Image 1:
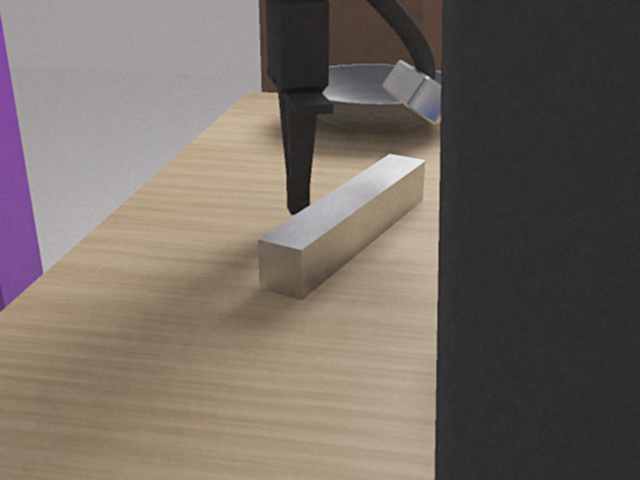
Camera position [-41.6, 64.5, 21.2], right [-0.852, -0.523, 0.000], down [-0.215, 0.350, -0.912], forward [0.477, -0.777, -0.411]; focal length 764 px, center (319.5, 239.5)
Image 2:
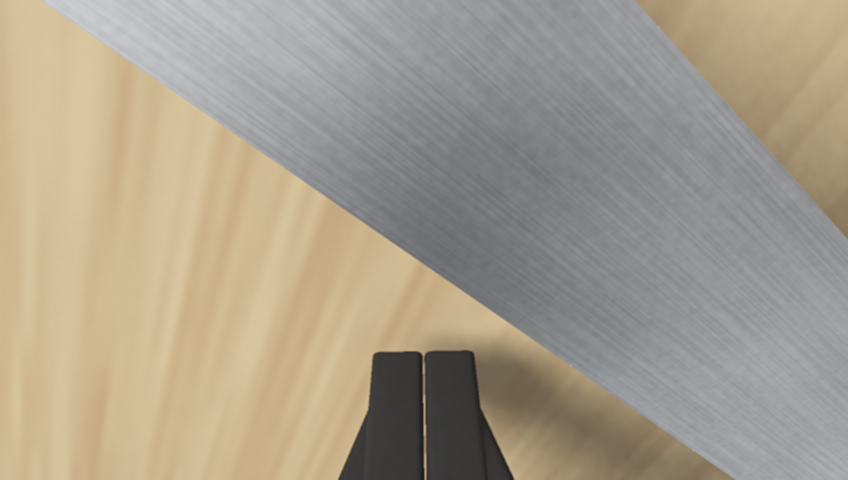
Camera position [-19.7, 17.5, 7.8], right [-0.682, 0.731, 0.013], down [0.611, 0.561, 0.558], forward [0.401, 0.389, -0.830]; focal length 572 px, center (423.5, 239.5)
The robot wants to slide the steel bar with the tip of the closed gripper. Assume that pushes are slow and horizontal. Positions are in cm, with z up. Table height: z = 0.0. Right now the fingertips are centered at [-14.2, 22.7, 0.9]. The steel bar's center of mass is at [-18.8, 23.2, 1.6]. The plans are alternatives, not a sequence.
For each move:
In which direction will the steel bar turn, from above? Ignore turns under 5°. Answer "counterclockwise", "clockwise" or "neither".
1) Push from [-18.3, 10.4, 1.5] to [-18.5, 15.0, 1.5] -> neither
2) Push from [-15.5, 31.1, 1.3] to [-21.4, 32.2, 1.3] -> counterclockwise
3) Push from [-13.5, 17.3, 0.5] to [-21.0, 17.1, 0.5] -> clockwise
